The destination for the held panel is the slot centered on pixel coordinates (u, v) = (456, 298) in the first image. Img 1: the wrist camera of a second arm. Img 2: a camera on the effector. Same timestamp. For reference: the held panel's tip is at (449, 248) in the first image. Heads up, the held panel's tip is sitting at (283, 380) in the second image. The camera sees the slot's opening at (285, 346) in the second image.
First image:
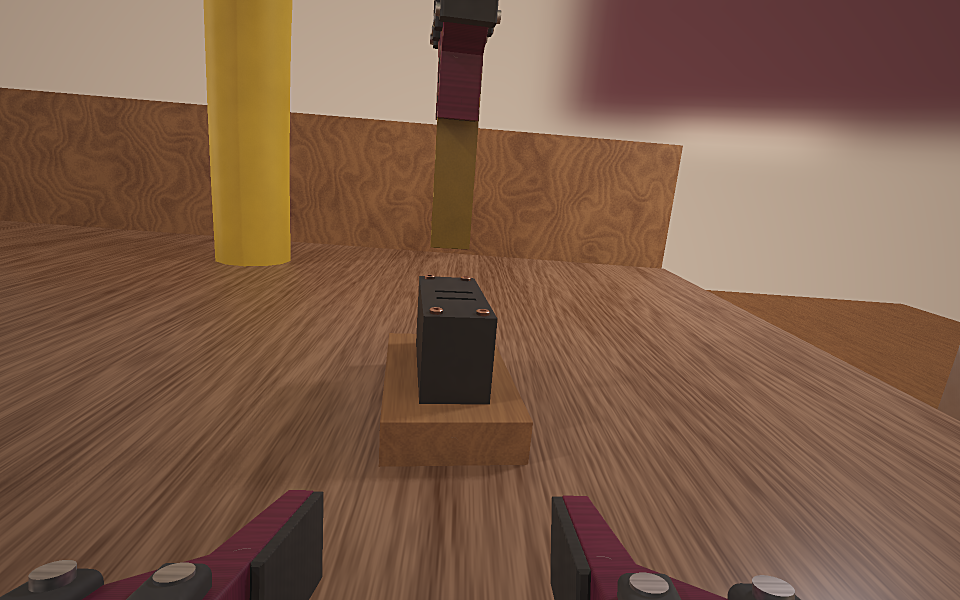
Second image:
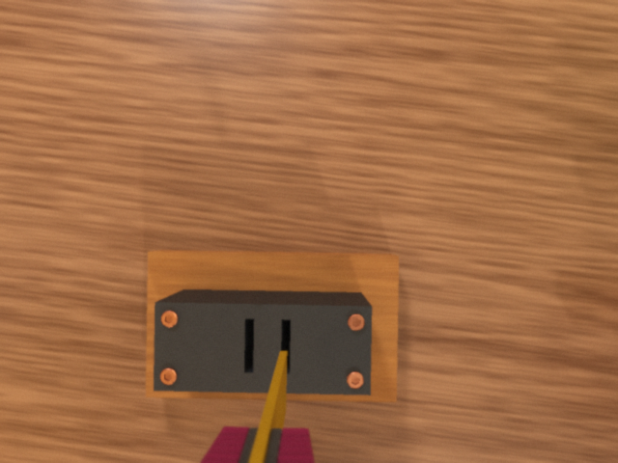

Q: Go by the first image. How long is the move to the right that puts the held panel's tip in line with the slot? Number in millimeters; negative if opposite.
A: 4.6
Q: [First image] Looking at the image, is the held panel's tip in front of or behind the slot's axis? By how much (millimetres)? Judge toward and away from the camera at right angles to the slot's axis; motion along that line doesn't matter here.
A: 1.1 mm in front
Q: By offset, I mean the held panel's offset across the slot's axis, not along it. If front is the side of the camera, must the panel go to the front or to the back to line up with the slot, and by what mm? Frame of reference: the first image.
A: To the back, 1.1 mm.
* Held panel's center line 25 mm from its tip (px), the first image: (453, 192)
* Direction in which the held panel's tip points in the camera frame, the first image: [-0.08, 0.96, 0.26]
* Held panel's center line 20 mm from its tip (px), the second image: (278, 403)
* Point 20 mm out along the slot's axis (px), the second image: (282, 361)
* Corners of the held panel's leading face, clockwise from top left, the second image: (280, 350), (287, 350), (286, 409), (279, 409)
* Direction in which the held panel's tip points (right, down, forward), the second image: [0.01, 0.00, 1.00]
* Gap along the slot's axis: 23.9 mm
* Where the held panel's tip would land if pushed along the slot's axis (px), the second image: (287, 359)
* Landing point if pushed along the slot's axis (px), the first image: (446, 298)
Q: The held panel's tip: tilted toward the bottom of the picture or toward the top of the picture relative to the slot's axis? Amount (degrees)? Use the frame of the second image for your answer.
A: 0.0 degrees
